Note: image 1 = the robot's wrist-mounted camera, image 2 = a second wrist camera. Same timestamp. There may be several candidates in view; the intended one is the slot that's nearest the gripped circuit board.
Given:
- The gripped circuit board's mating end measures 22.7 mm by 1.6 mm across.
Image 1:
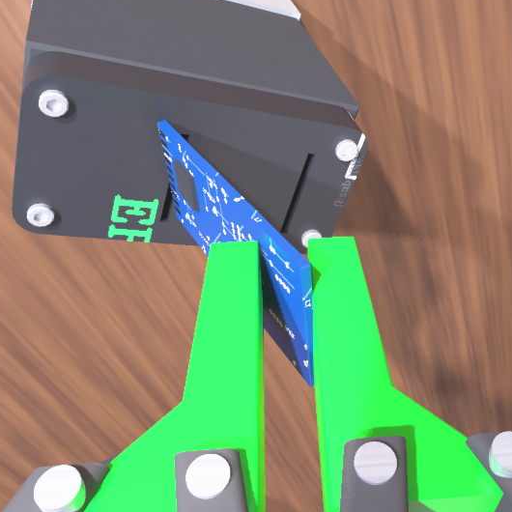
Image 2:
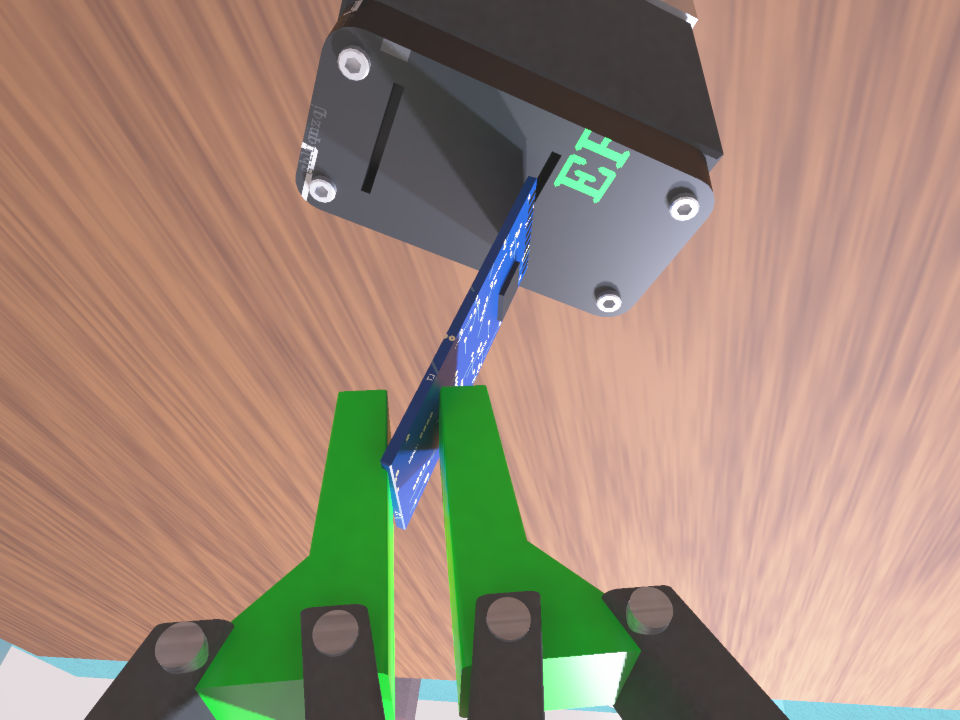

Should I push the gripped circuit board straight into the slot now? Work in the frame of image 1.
Not yet. Swing the gripped circuit board's tail end 14.4 deg left and 6.5 deg away from the camera, pivoting on its leading end. Twist it 19.7 deg clockwise, as seen from its tail end. Shift the gripped circuit board 3.6 mm away from the camera. Then guide it straight in.
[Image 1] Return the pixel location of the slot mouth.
(174, 180)
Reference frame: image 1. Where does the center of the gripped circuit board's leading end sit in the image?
(170, 170)
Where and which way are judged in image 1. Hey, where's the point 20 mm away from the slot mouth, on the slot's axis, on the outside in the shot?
(185, 236)
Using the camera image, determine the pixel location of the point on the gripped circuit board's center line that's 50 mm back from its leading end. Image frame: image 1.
(279, 294)
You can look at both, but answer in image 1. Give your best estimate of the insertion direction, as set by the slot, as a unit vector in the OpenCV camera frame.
[-0.31, -0.59, 0.75]
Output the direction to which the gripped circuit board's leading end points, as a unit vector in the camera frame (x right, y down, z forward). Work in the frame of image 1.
[-0.53, -0.44, 0.73]
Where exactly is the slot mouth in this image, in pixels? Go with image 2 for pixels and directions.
(528, 203)
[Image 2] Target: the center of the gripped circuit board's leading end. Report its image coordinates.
(528, 224)
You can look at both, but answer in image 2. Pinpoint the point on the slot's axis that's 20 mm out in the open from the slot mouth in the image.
(521, 273)
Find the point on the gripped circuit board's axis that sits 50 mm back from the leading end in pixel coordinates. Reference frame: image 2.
(421, 442)
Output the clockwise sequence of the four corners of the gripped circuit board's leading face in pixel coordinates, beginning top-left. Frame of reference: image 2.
(528, 175), (537, 177), (527, 267), (520, 264)
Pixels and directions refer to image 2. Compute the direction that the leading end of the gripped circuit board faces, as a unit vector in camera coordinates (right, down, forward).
[0.36, -0.77, 0.53]
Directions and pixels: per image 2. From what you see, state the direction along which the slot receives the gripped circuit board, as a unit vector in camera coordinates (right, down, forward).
[0.12, -0.75, 0.65]
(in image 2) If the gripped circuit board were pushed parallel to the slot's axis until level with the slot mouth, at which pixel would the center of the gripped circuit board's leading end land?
(528, 219)
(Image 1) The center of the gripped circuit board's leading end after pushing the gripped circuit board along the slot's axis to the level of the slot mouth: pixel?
(170, 166)
